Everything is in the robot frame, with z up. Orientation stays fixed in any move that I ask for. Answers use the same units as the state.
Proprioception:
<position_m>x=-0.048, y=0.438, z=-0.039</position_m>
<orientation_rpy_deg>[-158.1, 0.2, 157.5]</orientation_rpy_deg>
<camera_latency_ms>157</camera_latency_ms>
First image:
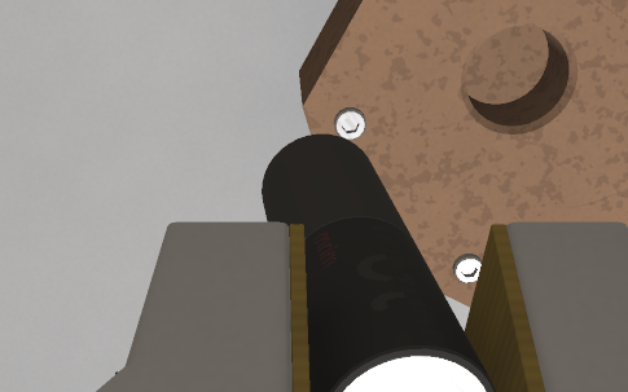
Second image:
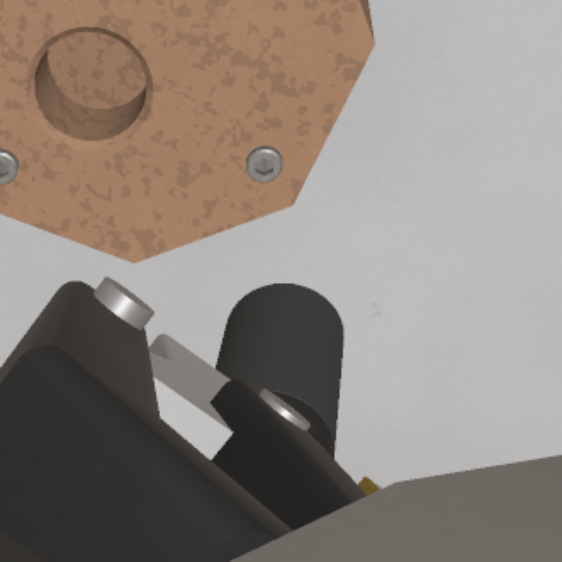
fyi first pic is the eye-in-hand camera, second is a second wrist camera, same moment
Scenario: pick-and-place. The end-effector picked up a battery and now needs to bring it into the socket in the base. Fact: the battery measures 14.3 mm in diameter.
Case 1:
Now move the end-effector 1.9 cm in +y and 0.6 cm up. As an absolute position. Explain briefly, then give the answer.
Now at x=-0.048, y=0.438, z=-0.039
Move by x=0.000, y=0.019, z=0.006
x: -0.048 + 0.000 = -0.048
y: 0.438 + 0.019 = 0.457
z: -0.039 + 0.006 = -0.033
=> x=-0.048, y=0.457, z=-0.033

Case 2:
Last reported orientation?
[-158.1, 0.2, 157.5]
